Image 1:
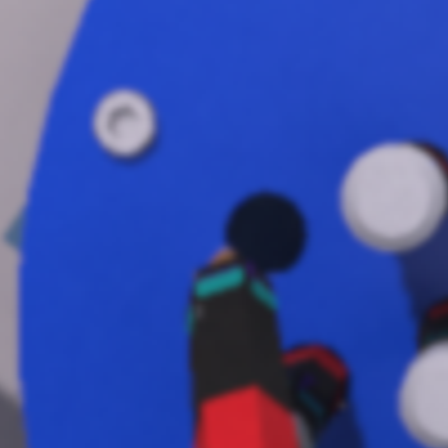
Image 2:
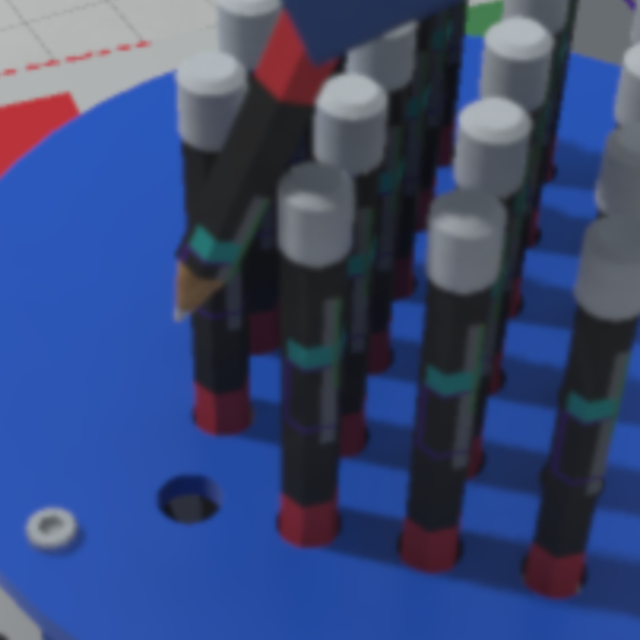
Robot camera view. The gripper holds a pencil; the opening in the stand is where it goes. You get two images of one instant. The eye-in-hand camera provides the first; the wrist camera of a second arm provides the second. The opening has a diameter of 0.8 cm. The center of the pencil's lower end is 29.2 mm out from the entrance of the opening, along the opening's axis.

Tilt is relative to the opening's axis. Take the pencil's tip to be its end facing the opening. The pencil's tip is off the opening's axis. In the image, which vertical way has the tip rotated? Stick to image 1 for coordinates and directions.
Up
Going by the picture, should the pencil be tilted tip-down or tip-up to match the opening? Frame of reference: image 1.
tip-down
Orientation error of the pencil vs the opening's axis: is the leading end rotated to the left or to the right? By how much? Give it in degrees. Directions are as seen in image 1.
Left, 9°
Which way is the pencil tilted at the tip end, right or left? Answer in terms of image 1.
Left
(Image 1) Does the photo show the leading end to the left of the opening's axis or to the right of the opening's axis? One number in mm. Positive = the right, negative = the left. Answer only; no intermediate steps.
-0.3
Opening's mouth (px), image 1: (265, 234)
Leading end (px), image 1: (224, 252)
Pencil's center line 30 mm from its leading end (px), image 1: (241, 415)
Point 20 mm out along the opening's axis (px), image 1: (241, 244)
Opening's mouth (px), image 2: (189, 498)
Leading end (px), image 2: (178, 319)
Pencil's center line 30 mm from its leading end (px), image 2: (278, 103)
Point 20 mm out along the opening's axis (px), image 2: (182, 379)
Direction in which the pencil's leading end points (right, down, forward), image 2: [-0.38, 0.56, 0.74]
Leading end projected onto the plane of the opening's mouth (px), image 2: (189, 501)
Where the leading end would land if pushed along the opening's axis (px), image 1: (262, 236)
